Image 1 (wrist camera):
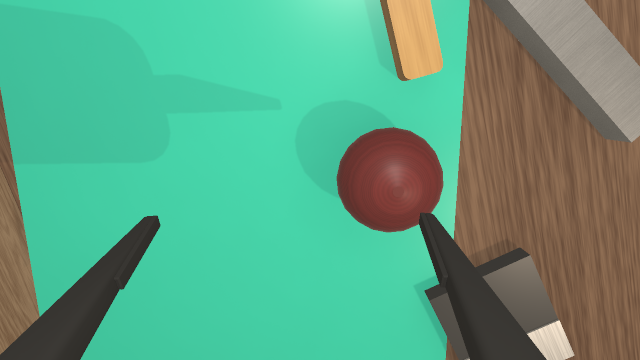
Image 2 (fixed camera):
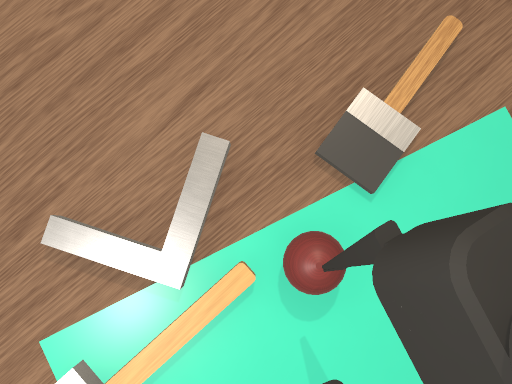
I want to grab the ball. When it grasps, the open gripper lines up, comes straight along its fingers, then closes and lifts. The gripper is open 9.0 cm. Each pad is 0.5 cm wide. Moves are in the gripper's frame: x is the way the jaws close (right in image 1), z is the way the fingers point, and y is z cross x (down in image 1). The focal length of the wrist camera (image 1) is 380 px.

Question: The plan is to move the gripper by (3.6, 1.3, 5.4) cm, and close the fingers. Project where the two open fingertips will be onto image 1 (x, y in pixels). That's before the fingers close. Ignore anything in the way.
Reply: (280, 172) and (467, 169)

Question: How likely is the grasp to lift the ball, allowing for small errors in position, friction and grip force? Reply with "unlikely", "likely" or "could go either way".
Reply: could go either way

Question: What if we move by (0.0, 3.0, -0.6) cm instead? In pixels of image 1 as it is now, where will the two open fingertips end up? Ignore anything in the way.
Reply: (172, 292) and (413, 291)

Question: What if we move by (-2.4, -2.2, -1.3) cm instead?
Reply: (43, 188) and (354, 184)

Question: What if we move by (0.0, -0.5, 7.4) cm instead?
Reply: (210, 122) and (389, 119)

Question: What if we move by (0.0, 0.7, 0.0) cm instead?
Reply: (164, 236) and (416, 234)
